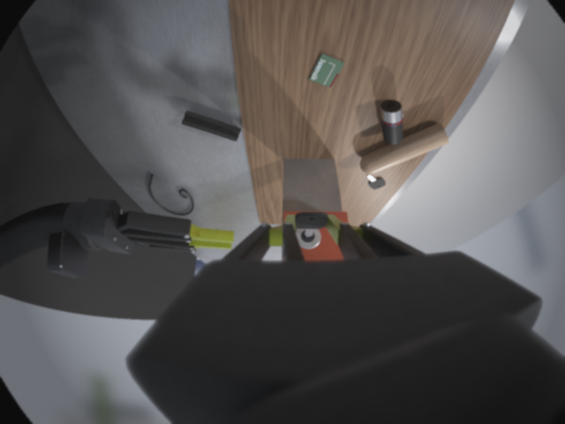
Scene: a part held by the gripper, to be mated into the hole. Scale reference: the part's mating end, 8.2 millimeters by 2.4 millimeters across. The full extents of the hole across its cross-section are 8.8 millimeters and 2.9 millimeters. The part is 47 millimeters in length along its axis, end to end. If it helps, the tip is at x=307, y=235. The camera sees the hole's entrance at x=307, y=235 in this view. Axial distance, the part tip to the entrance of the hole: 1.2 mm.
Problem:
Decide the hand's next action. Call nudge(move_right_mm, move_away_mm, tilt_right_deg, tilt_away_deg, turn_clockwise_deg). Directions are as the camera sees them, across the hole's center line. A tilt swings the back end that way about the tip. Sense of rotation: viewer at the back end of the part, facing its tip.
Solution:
nudge(0.0, 0.1, 0, 0, 0)
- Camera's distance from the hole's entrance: 20.6 cm
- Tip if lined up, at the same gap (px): x=307, y=235
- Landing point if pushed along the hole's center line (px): x=307, y=235
